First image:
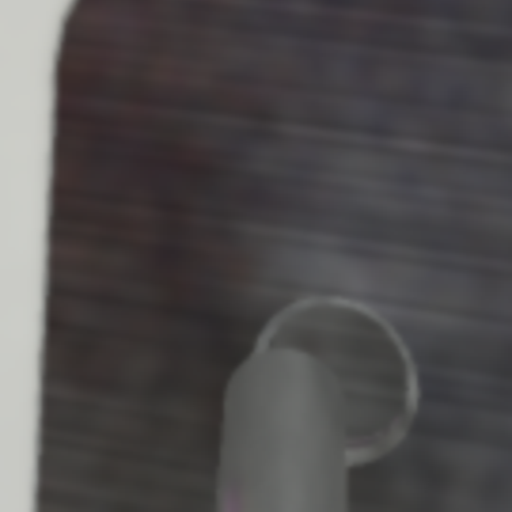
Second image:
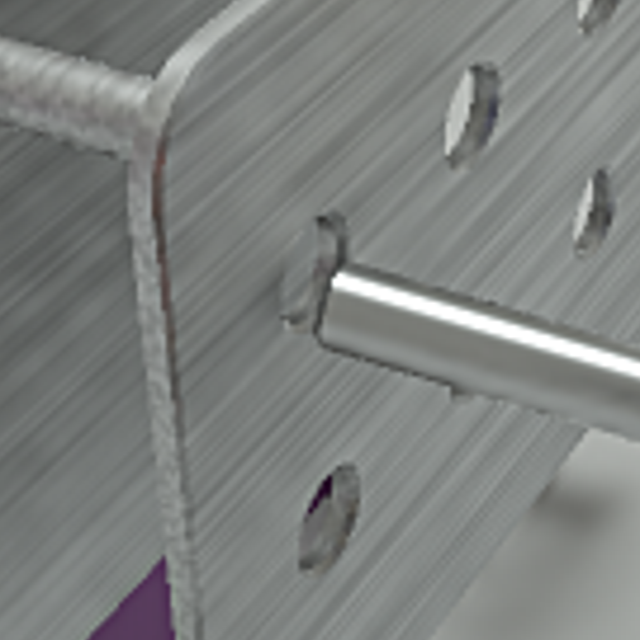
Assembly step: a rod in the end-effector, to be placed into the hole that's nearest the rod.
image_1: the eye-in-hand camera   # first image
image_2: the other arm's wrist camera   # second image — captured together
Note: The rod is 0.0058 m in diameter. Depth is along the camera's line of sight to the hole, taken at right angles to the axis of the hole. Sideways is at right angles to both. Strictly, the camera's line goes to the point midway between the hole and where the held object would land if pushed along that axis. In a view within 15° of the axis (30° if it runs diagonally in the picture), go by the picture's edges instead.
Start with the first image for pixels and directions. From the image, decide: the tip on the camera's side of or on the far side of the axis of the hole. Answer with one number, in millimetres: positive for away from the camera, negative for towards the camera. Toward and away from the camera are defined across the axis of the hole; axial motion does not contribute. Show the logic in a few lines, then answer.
The first image: tip at (285, 396), hole at (333, 381)
The second image: tip at (326, 301), hole at (316, 272)
Let g be the gap along the axis, d the offset away from the first image's camera, and s the offset to the right in the first image
s ≈ -1.7 mm
In the first image it looks 1.8 mm out along the axis: 0.4 g + 0.92 d + 0.02 s = 1.8
In the second image it looks 1.2 mm out along the axis: 0.9 g + 0.13 d + 0.42 s = 1.2
Solving: g = 2.0 mm, d = 1.1 mm
So: 1.1
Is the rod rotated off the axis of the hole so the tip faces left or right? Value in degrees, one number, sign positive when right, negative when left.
-14
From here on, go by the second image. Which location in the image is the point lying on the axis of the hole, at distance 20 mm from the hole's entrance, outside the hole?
(598, 357)
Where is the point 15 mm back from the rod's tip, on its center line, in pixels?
(552, 368)
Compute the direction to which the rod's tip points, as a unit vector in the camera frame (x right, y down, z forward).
[-0.96, -0.28, 0.03]
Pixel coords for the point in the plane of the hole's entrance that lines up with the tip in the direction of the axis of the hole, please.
(299, 293)
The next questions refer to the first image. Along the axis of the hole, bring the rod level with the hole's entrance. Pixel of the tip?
(293, 381)
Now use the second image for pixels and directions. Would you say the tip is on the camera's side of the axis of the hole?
Yes
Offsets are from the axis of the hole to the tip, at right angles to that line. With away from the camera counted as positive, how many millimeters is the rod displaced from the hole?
-1.3 mm
